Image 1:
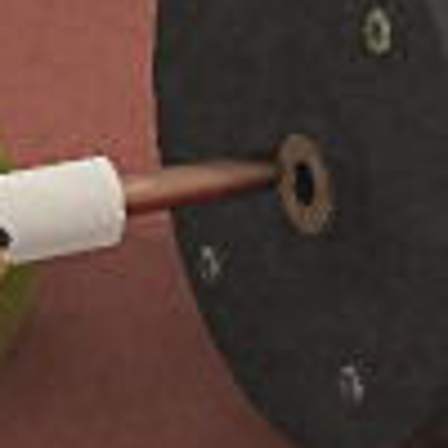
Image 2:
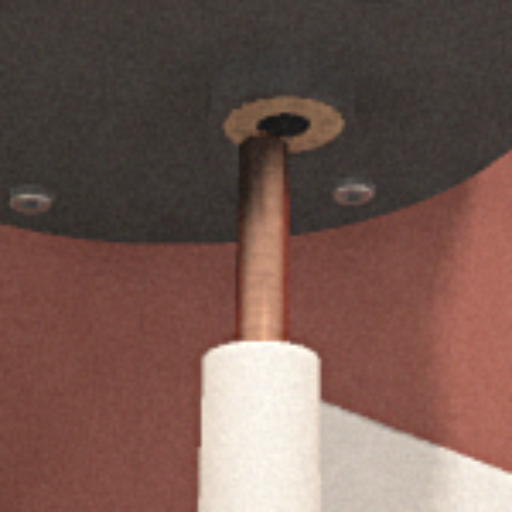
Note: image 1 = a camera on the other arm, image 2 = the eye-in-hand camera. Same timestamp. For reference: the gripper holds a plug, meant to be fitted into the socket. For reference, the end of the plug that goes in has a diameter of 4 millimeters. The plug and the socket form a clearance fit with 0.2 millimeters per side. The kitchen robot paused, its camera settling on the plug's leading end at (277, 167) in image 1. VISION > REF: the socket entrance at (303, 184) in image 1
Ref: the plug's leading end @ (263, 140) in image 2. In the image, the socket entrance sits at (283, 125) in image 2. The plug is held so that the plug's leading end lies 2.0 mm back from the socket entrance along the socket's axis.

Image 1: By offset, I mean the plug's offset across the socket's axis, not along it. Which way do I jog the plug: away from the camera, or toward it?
toward

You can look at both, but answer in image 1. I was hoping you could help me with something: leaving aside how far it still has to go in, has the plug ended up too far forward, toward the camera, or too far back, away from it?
back

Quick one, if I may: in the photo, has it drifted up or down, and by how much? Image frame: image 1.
Up, 2.1 mm

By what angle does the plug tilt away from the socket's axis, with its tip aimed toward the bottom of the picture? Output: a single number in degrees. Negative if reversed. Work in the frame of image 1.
1

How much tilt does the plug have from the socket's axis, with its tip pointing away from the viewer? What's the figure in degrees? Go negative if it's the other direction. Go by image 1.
-2

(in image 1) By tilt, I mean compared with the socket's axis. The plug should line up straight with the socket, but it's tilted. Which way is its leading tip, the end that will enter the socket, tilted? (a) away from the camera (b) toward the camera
b
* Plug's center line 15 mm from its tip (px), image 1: (135, 195)
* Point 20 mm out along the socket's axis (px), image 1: (116, 223)
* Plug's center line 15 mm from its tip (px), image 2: (261, 321)
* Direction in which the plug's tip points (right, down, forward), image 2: [0.00, -0.82, 0.57]
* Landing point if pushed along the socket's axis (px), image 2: (263, 117)
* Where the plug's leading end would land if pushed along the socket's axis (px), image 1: (296, 164)

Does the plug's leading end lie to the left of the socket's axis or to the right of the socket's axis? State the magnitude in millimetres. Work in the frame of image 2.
1.6 mm left

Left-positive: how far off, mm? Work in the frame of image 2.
1.6 mm

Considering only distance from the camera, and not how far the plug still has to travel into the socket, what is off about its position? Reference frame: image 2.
It is too close to the camera

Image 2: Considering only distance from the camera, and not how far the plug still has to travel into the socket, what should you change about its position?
Move it farther from the camera
